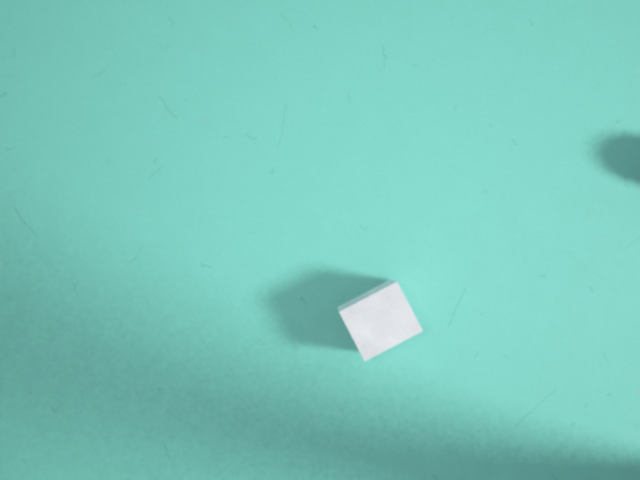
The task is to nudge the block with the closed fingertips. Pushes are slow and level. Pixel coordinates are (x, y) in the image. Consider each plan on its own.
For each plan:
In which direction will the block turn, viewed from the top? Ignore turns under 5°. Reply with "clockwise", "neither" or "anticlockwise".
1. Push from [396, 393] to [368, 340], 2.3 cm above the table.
clockwise
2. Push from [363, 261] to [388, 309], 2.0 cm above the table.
clockwise
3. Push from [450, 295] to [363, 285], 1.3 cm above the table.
anticlockwise
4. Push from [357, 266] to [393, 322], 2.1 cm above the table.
clockwise
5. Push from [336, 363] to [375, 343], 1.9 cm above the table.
anticlockwise
